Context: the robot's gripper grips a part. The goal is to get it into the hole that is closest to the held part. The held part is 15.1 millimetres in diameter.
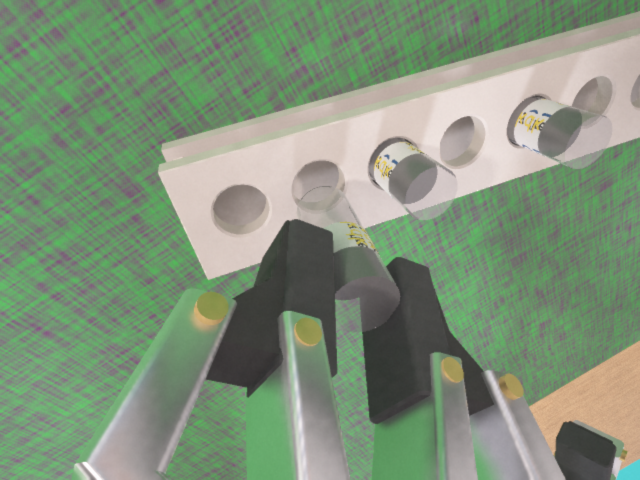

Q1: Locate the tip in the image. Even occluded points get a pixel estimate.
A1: (322, 208)

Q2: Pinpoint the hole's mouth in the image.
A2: (320, 187)

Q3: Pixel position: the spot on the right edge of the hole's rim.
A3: (345, 184)

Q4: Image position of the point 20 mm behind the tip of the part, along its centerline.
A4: (339, 248)

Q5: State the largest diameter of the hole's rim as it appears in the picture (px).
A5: 54

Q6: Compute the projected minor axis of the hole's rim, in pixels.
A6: 47

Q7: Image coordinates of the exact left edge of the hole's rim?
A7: (293, 190)

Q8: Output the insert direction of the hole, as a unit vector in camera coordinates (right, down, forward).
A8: [-0.28, -0.51, 0.81]

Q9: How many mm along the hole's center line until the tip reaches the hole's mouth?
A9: 8 mm

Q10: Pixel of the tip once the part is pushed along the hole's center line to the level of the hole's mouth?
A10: (314, 196)

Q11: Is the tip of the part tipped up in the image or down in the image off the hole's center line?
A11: up

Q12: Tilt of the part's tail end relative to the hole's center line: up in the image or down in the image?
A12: down

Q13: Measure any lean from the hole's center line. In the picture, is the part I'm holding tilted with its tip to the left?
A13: No

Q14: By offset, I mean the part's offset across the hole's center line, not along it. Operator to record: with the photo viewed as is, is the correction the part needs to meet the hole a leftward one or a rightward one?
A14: Rightward

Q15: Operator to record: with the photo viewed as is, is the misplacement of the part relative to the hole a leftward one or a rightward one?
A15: Leftward

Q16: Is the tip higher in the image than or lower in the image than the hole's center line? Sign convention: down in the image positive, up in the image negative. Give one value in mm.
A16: 3
